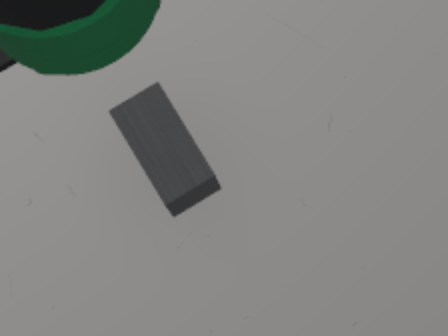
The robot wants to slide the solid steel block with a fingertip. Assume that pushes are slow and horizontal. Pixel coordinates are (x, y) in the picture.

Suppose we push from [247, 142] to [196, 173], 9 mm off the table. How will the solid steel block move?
It slides, and turns clockwise by about 20° (seen from above).
